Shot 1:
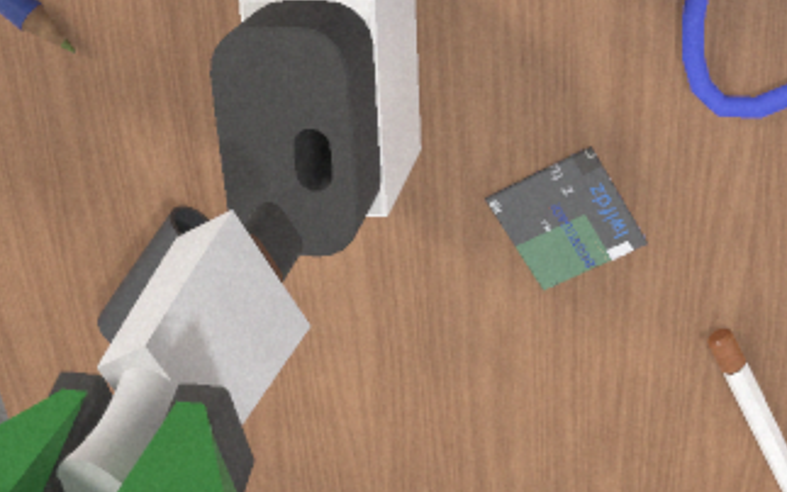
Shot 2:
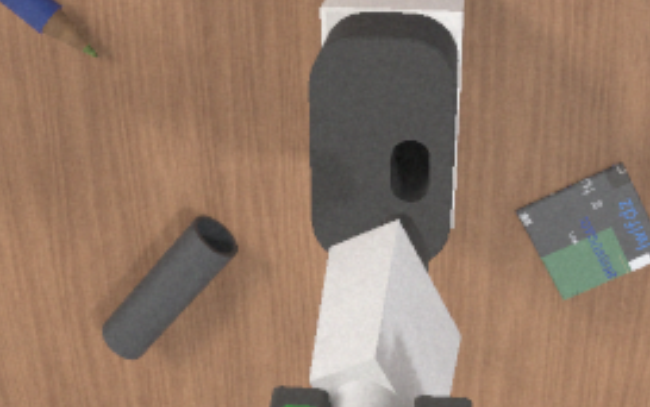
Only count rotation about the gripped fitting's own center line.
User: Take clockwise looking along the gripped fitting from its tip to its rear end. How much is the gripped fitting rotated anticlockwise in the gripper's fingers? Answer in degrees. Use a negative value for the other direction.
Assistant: -28
